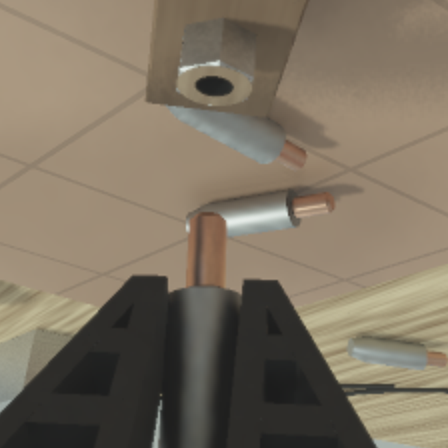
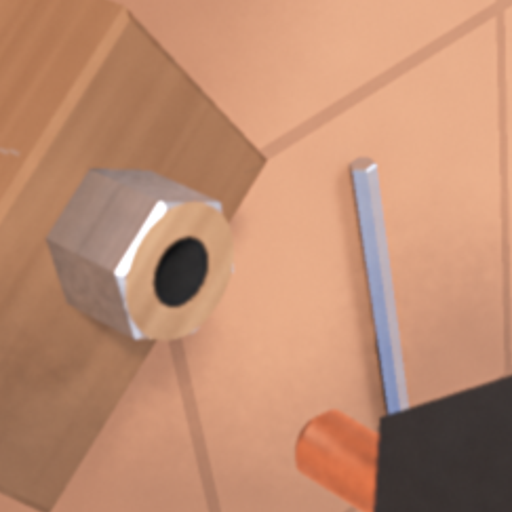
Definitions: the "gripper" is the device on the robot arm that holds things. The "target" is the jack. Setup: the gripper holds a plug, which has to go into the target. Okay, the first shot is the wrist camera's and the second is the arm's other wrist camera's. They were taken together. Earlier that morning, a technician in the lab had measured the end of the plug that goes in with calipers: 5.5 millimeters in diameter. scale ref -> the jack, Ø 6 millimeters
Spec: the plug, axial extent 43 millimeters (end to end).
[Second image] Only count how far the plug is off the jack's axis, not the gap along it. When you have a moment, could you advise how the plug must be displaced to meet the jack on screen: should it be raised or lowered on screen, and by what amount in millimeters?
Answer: Raised, 6.7 mm
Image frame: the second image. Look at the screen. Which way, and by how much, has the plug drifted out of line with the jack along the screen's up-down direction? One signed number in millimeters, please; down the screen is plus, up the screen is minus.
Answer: +6.7 mm
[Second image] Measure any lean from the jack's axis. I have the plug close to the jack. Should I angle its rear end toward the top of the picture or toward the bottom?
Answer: Top
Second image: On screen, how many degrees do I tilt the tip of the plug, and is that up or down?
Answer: 3°, down
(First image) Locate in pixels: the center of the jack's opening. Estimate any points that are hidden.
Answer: (214, 86)
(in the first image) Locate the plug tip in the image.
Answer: (208, 216)
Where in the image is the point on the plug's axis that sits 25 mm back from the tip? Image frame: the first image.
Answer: (200, 413)
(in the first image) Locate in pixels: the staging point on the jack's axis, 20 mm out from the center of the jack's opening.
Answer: (202, 212)
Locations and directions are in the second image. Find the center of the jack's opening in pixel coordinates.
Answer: (181, 272)
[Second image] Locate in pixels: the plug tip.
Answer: (313, 437)
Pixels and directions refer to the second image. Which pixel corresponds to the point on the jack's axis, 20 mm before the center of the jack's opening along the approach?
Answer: (372, 365)
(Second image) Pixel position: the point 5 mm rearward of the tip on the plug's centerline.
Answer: (363, 468)
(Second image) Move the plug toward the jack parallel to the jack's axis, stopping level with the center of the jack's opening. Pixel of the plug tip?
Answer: (147, 349)
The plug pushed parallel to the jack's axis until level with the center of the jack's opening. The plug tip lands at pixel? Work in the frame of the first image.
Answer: (218, 108)
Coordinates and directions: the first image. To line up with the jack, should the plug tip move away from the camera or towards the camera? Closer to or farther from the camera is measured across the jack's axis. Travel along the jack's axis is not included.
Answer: towards
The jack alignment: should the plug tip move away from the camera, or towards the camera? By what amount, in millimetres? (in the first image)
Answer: towards, 6.7 mm
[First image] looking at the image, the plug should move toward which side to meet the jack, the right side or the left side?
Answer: the left side
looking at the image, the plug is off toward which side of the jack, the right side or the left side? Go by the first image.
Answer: the right side
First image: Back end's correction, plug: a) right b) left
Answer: b
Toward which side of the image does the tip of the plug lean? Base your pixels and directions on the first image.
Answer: Left
